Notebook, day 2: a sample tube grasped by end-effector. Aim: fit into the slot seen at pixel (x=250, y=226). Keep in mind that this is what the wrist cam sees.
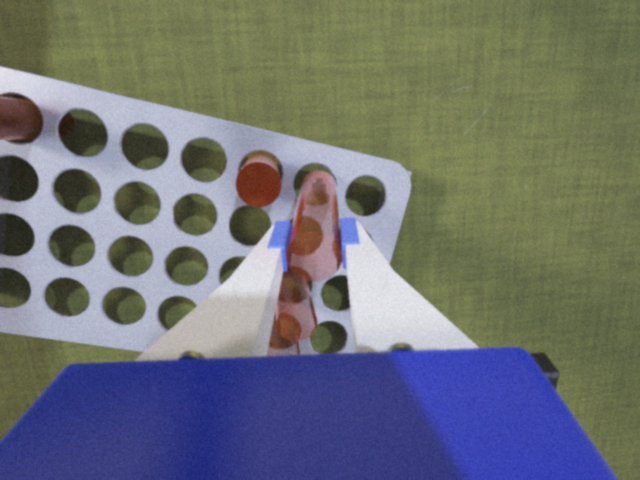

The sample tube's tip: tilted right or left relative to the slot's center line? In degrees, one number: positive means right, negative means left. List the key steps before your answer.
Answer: Tip at (318, 187)
50 mm back along its center line: (316, 220)
If it were straight, that would be at (333, 204)
The difference has a component of 16.0 px left
At about 2.36 px/mm, that's 16.0 / 2.36 = 6.8 mm
Its rear end leans asin(6.8 / 50) = 8° that way, so its tip points right
=> 8

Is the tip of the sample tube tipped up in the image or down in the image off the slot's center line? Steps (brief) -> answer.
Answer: Tip at (318, 187)
50 mm back along its center line: (316, 220)
If it were straight, that would be at (333, 204)
The difference has a component of 16.1 px down in the image
At about 2.34 px/mm, that's 16.1 / 2.34 = 6.9 mm
Its rear end leans asin(6.9 / 50) = 8° that way, so its tip points up in the image
=> up

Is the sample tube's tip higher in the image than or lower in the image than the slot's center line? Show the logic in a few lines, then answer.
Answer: Tip at (318, 187), slot at (250, 226)
Gap along the axis ≈ 3.6 mm
Pushed straight in, it lands at (318, 186)
Its miss has a component of 38.1 px up in the image
Scale that way ≈ 1.81 px/mm
Offset = 38.1 / 1.81 = 21.0 mm
=> higher
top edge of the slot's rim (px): (249, 205)
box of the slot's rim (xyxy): [228, 205, 271, 246]
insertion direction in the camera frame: [-0.12, -0.26, 0.96]
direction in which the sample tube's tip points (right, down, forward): [0.02, -0.39, 0.92]
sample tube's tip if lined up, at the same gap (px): (249, 227)
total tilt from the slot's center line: 11°
